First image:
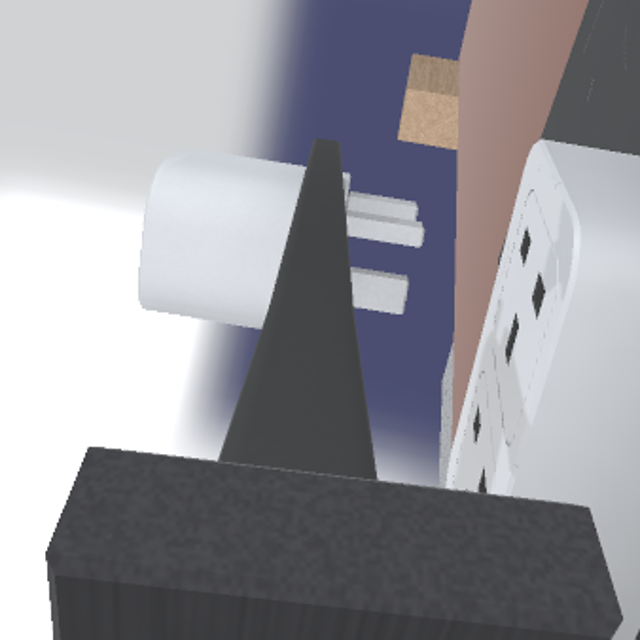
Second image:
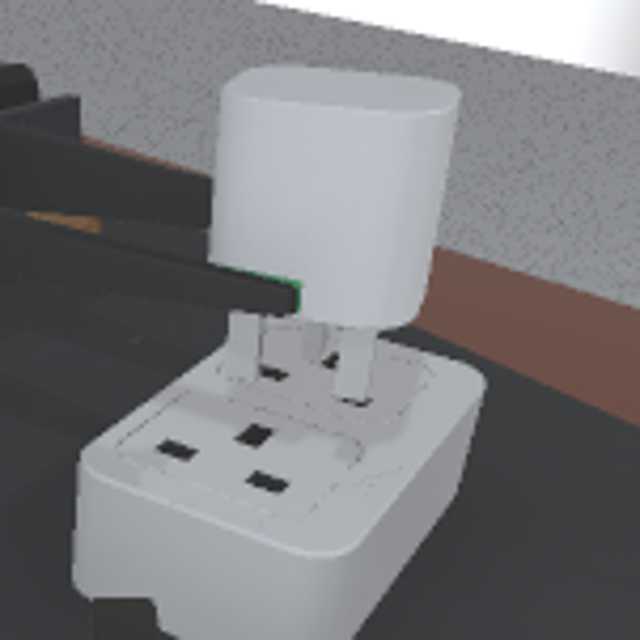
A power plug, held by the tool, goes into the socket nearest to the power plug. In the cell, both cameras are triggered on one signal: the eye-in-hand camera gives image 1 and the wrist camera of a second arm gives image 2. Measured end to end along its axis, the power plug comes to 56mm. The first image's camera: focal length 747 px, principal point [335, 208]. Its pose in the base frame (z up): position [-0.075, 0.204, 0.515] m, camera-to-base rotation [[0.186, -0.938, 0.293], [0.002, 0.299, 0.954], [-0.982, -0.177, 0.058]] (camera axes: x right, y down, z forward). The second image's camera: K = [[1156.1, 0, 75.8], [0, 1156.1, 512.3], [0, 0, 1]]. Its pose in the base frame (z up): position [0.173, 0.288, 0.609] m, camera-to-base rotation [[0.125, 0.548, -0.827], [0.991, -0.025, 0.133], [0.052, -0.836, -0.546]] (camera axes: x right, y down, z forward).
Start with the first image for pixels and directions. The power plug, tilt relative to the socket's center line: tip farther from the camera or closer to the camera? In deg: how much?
Farther, 2 degrees

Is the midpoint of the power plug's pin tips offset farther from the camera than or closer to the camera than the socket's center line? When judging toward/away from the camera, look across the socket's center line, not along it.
Farther

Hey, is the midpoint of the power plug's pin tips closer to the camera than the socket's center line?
No

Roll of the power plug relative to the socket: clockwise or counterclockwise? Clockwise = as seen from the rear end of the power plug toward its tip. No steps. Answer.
Counterclockwise

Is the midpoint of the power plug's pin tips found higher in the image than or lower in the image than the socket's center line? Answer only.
Higher

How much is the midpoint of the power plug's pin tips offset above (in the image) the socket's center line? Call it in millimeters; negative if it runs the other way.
5.3
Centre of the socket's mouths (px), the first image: [520, 308]
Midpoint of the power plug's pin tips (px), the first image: [411, 263]
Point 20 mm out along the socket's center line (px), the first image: [425, 291]
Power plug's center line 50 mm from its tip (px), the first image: [192, 228]
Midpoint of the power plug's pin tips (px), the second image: [305, 368]
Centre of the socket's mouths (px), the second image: [240, 448]
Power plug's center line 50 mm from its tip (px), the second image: [337, 119]
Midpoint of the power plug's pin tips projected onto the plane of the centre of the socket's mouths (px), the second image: [288, 465]
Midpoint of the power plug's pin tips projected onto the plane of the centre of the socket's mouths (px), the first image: [514, 282]

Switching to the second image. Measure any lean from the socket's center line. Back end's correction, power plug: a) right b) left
a

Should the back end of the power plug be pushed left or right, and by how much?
Right, 2°
